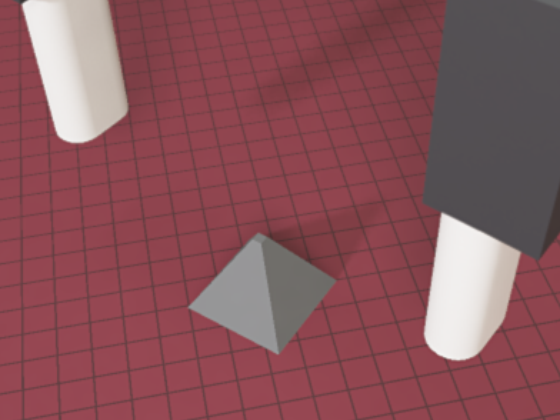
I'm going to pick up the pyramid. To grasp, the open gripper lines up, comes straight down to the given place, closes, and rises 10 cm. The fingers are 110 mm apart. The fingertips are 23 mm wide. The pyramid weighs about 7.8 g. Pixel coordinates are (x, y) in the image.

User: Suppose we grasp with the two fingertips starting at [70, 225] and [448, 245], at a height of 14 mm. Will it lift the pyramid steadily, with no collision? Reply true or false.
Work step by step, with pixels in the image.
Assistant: Way in: clear.
The fingers overlap it by 10 mm from their tips.
They meet a corner or a slope.
That's too steep for friction to hold.
Answer: false
